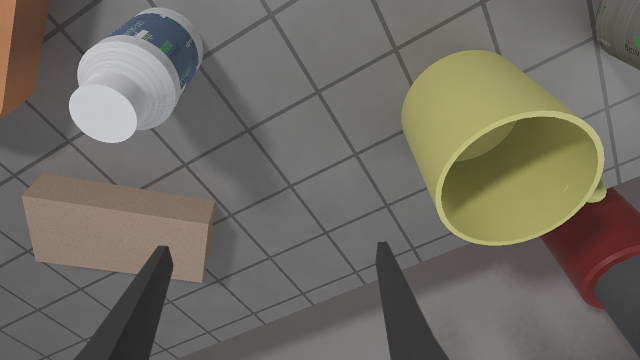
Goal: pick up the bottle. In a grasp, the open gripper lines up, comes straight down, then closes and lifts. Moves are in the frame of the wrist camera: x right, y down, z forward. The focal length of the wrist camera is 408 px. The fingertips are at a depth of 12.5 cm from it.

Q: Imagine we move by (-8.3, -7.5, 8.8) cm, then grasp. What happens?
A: It's held firmly, and lifts cleanly.
